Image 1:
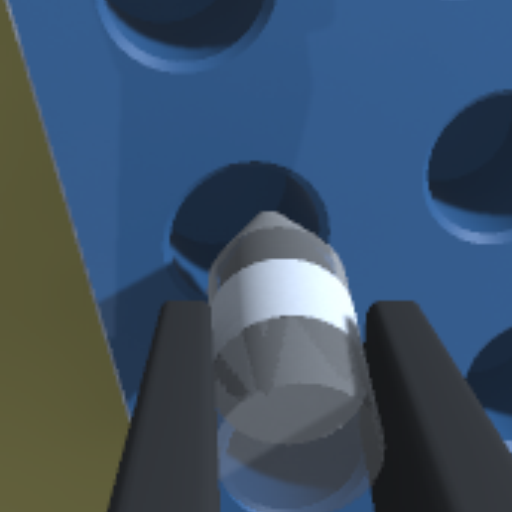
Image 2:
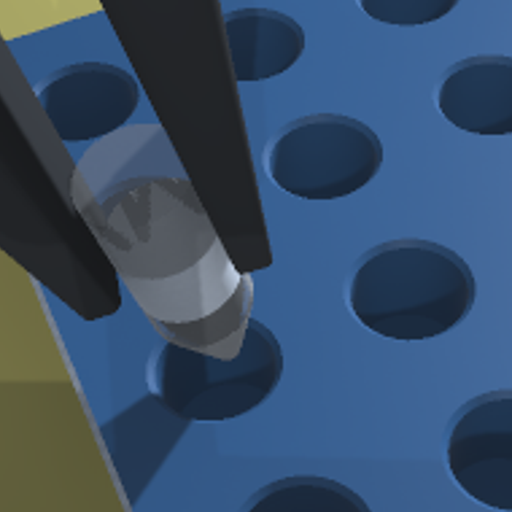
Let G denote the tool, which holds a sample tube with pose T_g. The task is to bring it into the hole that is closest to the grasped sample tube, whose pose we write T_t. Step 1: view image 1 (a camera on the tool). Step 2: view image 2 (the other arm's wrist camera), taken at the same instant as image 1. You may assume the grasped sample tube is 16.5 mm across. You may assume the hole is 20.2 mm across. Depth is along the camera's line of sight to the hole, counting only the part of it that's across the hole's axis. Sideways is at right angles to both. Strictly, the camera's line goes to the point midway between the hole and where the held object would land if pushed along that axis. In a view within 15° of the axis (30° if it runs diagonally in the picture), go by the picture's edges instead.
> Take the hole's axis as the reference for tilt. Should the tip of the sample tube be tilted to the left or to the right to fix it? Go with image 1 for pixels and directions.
The tip should be tilted to the left.

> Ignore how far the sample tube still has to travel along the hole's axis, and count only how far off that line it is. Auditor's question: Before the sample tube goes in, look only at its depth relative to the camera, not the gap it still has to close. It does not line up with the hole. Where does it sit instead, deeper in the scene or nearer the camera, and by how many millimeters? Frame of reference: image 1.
Nearer the camera, 1.0 mm

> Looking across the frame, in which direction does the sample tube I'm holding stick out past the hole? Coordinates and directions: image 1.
To the right.

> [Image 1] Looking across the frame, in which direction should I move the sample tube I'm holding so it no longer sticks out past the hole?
To the left.
